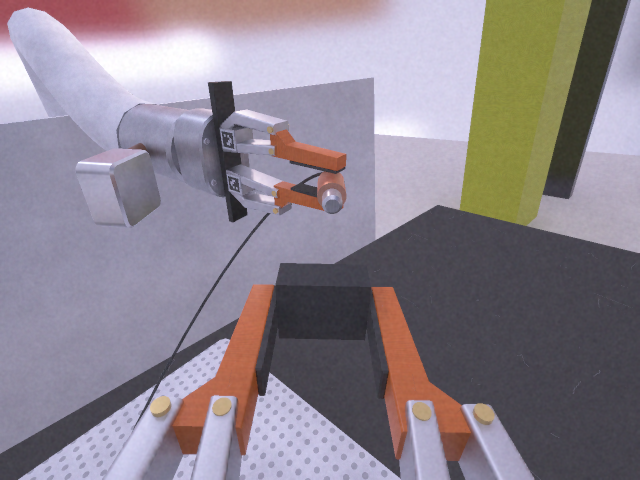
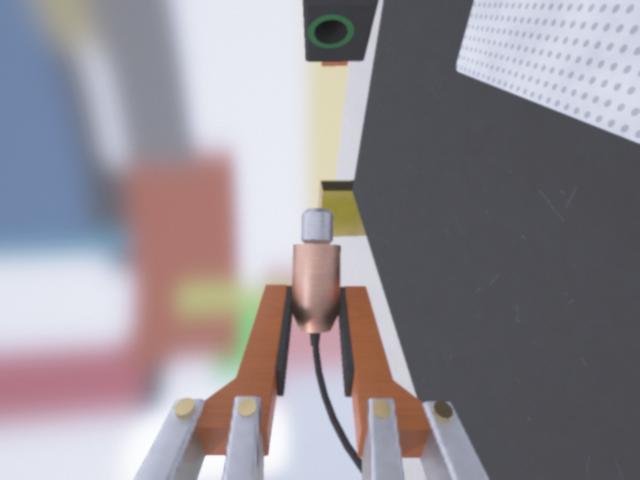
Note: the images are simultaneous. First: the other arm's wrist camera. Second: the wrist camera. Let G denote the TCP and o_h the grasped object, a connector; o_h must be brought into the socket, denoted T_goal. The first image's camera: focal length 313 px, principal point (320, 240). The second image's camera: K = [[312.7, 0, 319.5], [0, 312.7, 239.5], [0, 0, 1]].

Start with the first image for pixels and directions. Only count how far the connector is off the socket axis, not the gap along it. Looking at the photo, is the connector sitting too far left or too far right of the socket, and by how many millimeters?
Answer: Too far right, 7.7 mm
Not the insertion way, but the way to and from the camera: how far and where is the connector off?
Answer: 6.4 mm too close to the camera
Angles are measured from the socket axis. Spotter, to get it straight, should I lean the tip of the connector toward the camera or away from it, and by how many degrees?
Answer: Toward the camera, 3°
